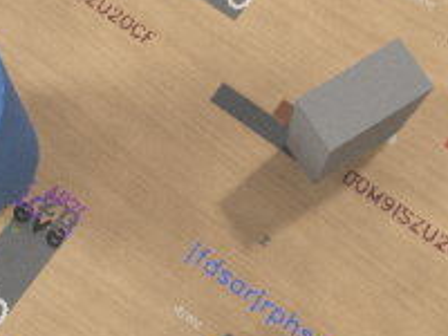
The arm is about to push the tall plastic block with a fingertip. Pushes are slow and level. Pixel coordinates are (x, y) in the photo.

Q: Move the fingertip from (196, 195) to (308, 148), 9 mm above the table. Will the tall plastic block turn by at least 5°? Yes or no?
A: No
